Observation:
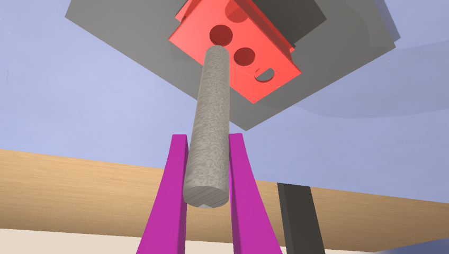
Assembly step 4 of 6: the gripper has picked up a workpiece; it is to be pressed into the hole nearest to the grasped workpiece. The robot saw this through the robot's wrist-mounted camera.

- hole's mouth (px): [221, 36]
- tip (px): [217, 57]
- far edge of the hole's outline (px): [220, 46]
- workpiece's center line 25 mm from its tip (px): [214, 88]
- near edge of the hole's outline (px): [221, 24]
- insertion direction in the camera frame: [0.01, -0.79, 0.61]
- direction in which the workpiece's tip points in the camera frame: [0.02, -0.71, 0.70]
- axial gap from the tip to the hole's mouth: 16.6 mm
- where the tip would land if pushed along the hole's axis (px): [218, 37]
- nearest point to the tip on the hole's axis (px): [220, 55]
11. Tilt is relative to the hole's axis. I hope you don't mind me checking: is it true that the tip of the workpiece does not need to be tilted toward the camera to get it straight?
No
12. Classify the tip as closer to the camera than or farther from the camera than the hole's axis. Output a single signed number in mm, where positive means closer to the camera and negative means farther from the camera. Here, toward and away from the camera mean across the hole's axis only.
-1.0
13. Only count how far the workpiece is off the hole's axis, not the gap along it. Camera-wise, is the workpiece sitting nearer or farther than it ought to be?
farther
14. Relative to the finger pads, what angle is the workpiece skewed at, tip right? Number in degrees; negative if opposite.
5
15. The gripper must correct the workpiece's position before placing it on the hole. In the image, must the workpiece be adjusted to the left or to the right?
To the right
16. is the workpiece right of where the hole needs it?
no
